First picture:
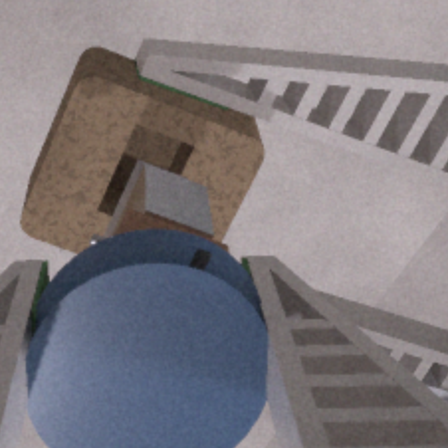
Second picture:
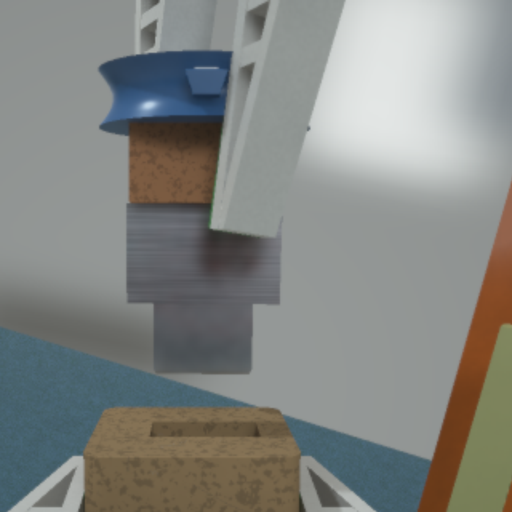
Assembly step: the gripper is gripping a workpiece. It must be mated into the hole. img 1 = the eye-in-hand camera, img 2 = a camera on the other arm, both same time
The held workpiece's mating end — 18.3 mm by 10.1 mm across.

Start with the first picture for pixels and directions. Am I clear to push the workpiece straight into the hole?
Yes. It's lined up and straight, so guide it straight in.
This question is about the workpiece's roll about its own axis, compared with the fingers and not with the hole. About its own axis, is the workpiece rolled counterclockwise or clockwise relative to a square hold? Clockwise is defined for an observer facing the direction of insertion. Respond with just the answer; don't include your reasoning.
Clockwise
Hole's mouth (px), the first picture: (145, 179)
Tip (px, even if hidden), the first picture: (144, 207)
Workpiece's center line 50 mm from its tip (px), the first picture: (147, 361)
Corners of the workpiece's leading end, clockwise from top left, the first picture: (138, 160), (185, 178), (149, 252), (103, 235)
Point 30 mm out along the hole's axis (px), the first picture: (146, 253)
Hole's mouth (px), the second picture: (204, 428)
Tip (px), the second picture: (202, 369)
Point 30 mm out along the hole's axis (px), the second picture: (205, 273)
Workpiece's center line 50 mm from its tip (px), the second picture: (204, 98)
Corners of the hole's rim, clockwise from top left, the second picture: (152, 421), (255, 421), (260, 436), (149, 436)
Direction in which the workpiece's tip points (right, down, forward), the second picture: [-0.01, 0.98, 0.18]
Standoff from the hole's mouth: 11.7 mm
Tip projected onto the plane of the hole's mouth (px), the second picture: (202, 428)
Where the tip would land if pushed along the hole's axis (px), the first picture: (143, 180)
